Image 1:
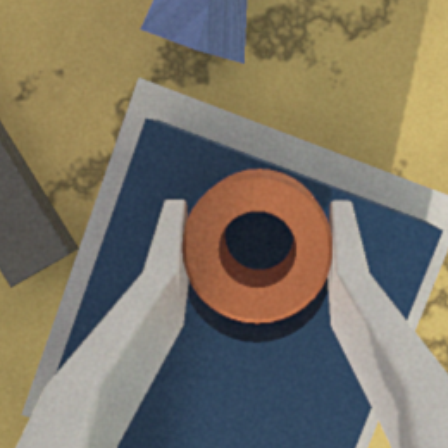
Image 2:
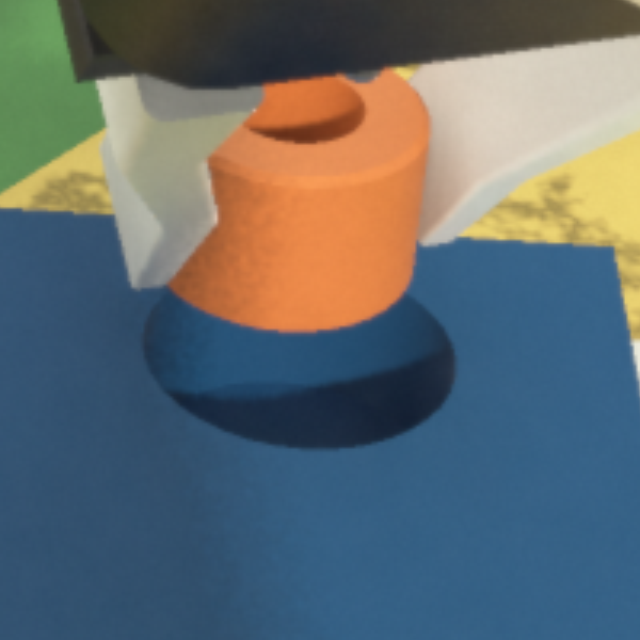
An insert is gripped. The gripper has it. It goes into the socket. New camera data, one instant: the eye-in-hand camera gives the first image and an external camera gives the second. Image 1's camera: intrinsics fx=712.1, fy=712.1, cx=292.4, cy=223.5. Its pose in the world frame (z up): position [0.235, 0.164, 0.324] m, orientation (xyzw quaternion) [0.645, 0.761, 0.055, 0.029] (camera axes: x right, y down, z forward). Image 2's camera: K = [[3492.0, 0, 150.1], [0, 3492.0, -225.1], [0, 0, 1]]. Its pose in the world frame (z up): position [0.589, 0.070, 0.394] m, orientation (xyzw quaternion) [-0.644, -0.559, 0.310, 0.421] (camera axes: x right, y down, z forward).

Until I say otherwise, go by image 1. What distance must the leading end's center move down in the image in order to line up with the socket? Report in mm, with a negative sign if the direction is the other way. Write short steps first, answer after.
Leading end at (259, 236), socket at (257, 270)
Gap along the axis ≈ 7.4 mm
Pushed straight in, it lands at (260, 232)
Its miss has a component of 38.3 px up in the image
Scale that way ≈ 4.0 px/mm
Offset = 38.3 / 4.0 = 9.6 mm
=> +9.6
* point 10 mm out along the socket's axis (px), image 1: (256, 278)
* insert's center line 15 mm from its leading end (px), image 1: (258, 245)
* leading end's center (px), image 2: (280, 251)
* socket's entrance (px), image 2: (299, 350)
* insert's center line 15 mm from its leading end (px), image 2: (291, 145)
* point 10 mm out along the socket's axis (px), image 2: (307, 280)
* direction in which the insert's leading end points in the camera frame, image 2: [-0.07, 0.89, 0.45]
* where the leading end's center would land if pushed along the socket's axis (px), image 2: (275, 302)
